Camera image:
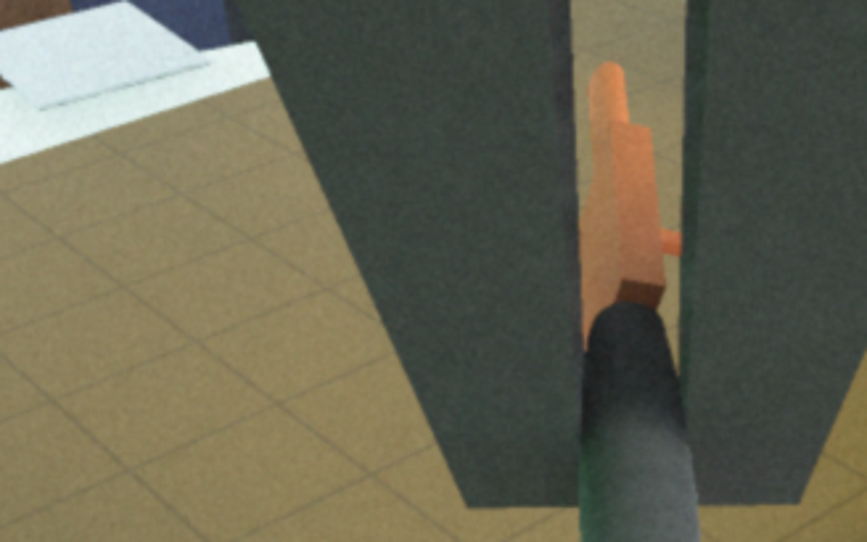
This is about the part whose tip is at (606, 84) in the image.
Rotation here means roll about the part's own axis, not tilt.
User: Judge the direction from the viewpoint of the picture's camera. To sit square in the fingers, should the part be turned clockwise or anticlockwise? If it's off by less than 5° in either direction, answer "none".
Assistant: Anticlockwise
